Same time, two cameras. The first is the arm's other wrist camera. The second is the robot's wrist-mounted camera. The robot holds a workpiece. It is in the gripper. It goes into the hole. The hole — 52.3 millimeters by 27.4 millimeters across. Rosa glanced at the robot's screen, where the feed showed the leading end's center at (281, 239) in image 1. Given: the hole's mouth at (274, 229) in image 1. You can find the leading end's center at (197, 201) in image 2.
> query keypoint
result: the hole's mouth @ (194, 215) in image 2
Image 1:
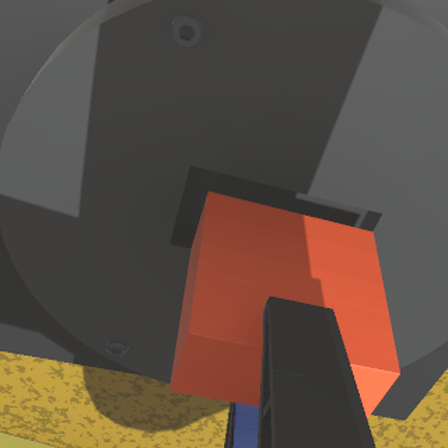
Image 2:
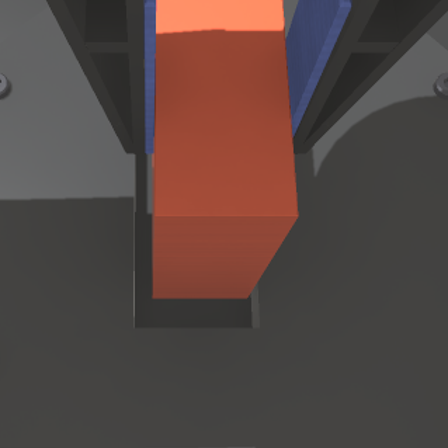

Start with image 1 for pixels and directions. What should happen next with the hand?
It's lined up and straight, so guide it straight in.
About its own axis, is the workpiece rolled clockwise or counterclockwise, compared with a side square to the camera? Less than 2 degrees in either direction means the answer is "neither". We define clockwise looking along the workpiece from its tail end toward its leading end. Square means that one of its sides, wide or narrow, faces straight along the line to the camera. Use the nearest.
Clockwise
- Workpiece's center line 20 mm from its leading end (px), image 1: (282, 293)
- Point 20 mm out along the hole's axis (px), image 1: (274, 281)
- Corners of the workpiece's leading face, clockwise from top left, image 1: (208, 190), (373, 231), (345, 282), (191, 247)
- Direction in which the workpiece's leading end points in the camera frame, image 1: [-0.01, -0.66, 0.75]
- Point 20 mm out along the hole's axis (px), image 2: (201, 176)
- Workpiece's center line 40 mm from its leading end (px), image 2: (216, 100)
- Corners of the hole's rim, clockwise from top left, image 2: (134, 114), (248, 114), (260, 328), (133, 328)
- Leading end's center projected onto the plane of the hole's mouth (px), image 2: (196, 206)
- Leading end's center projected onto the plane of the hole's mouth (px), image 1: (281, 232)
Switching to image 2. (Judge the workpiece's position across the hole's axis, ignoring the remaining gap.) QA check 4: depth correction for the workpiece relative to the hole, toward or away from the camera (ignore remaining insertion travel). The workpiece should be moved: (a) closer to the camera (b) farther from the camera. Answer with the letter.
a
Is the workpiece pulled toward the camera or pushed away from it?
pushed
